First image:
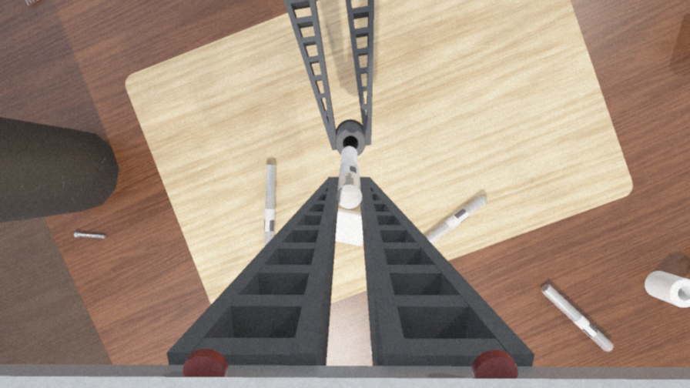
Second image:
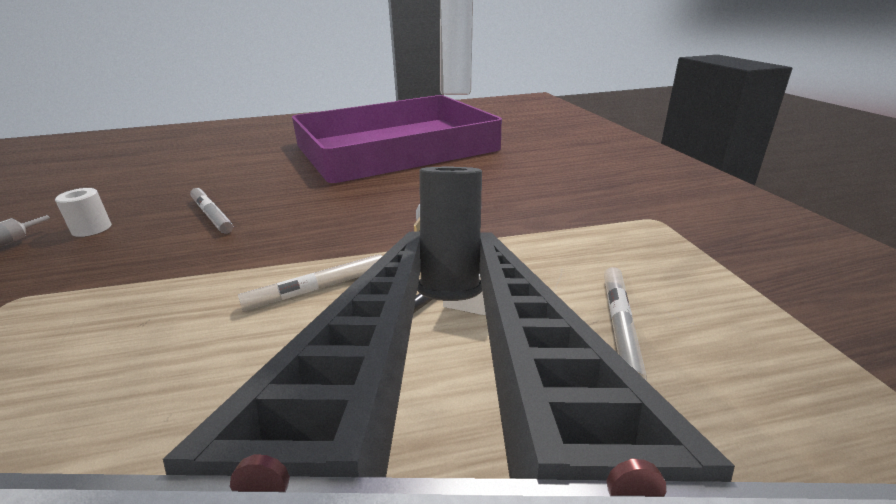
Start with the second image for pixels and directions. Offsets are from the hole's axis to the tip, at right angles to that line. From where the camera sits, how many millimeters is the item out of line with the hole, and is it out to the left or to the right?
1.1 mm, to the right
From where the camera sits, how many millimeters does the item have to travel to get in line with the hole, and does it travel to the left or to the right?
1.1 mm, to the left
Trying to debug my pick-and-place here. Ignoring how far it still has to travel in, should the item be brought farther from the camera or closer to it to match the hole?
Closer
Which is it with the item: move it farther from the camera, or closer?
Move it closer to the camera, 2.0 mm.
